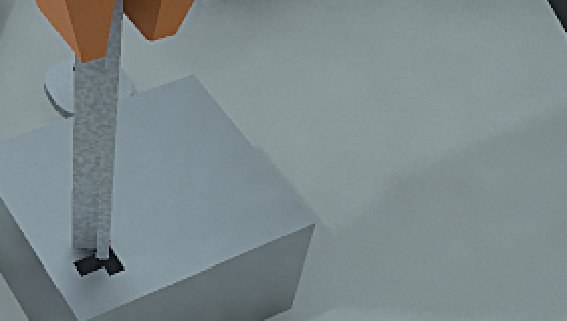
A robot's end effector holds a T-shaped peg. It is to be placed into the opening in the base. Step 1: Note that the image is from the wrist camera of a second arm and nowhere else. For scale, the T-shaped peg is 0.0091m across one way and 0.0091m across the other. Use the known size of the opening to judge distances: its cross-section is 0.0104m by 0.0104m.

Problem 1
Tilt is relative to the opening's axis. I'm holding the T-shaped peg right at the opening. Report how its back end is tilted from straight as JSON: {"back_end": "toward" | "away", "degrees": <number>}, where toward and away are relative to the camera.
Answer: {"back_end": "away", "degrees": 3}
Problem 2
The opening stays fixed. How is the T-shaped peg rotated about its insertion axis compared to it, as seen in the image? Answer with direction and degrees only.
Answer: clockwise 31 degrees
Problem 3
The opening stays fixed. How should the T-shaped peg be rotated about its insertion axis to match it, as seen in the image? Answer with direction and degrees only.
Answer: counterclockwise 31 degrees
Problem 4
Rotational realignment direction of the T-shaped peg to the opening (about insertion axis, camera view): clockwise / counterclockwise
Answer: counterclockwise
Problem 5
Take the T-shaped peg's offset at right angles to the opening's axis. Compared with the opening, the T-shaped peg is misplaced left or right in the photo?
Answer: Left
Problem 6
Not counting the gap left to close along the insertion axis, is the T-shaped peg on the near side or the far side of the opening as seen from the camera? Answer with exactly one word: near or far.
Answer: far
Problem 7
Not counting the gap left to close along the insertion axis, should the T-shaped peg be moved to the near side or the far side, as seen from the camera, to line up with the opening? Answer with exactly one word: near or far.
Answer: near
